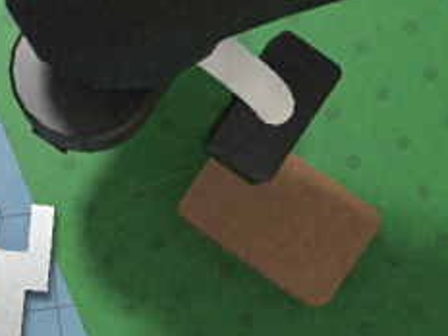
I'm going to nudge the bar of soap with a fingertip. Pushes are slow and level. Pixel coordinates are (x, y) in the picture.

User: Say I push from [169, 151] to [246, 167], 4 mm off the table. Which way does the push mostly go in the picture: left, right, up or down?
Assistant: right

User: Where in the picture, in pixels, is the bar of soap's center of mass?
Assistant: [277, 215]

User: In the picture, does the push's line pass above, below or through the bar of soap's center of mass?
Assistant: Above it

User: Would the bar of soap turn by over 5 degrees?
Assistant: Yes
